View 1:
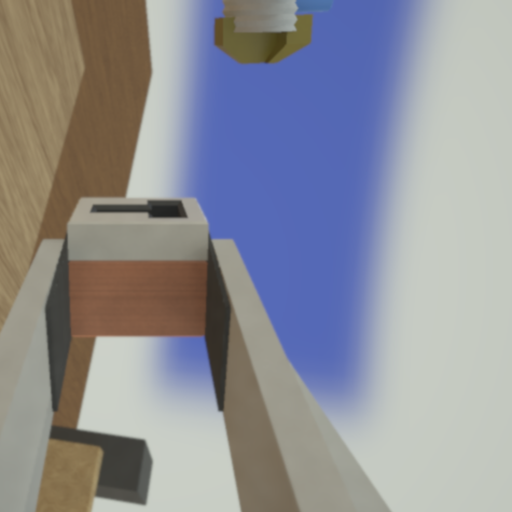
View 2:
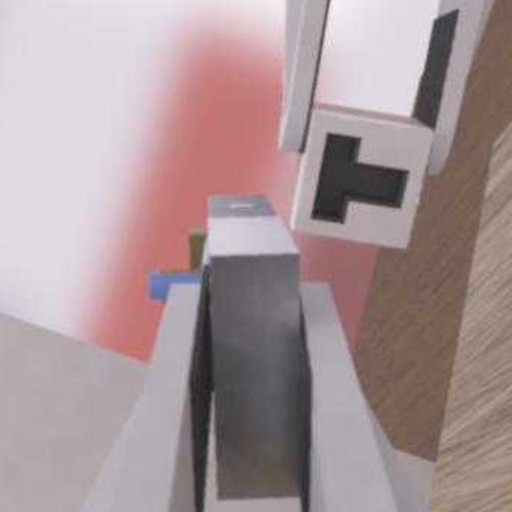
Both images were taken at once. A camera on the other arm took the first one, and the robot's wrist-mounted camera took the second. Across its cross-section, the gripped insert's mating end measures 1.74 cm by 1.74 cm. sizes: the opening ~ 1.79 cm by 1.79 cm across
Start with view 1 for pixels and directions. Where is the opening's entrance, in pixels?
(137, 208)

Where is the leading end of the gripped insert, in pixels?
(255, 63)

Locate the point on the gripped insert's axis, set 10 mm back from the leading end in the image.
(257, 14)

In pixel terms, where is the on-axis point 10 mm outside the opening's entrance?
(137, 161)

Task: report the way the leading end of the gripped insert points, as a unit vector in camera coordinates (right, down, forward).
[0.03, 0.93, 0.38]

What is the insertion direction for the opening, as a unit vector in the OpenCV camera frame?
[0.00, 0.96, 0.29]

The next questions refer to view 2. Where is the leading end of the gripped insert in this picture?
(235, 268)

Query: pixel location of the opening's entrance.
(362, 183)

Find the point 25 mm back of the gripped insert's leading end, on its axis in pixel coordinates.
(241, 301)

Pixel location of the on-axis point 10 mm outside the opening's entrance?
(368, 193)

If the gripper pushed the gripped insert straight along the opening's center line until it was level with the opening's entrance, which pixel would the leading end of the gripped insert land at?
(236, 228)

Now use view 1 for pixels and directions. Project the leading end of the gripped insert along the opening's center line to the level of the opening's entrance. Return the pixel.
(248, 196)

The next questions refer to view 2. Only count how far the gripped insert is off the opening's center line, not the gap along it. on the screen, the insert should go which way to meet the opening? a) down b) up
b

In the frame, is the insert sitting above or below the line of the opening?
Below

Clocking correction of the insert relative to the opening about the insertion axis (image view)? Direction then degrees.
CW 10 deg

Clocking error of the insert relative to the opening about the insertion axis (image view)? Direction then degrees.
CCW 10 deg

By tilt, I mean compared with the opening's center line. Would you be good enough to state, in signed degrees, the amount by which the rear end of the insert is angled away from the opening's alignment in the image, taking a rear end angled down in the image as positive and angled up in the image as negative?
-5°

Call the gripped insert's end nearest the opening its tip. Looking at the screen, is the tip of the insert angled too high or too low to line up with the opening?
Too low

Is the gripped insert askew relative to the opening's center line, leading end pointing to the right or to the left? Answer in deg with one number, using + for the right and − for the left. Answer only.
-3

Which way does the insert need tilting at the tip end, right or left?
Right

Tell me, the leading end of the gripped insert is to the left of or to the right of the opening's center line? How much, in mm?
left, 28.2 mm

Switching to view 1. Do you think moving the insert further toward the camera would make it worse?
No

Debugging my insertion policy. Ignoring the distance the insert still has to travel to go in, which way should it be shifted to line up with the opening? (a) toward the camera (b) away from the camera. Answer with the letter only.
a
